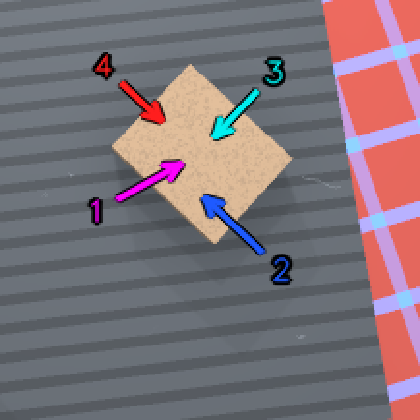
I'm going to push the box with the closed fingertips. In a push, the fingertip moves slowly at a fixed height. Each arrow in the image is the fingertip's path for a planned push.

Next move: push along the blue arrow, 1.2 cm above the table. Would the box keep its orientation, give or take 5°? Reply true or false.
false
